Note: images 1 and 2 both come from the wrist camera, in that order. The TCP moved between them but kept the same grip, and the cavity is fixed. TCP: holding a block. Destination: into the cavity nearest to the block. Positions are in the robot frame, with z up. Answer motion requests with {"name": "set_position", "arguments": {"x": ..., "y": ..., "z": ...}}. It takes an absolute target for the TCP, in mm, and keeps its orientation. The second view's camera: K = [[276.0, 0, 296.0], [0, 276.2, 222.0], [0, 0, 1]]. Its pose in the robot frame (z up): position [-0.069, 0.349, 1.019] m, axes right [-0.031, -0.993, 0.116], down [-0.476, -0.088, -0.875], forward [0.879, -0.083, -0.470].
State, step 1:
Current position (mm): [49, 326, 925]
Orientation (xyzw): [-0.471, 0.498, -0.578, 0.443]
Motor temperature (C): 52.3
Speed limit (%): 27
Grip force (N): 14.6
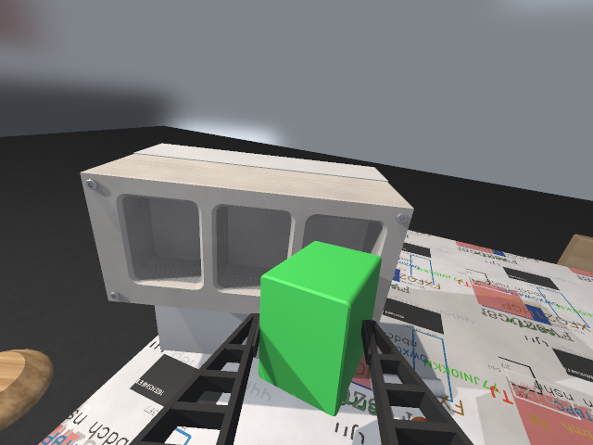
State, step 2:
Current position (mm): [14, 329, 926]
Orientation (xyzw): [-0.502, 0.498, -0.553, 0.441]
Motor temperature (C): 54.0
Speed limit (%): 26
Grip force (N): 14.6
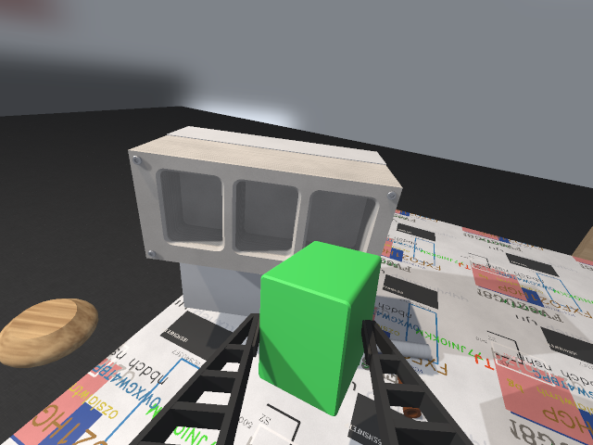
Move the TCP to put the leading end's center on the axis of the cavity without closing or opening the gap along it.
{"name": "set_position", "arguments": {"x": 14, "y": 329, "z": 932}}

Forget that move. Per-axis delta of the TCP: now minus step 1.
[-35, 3, 1]
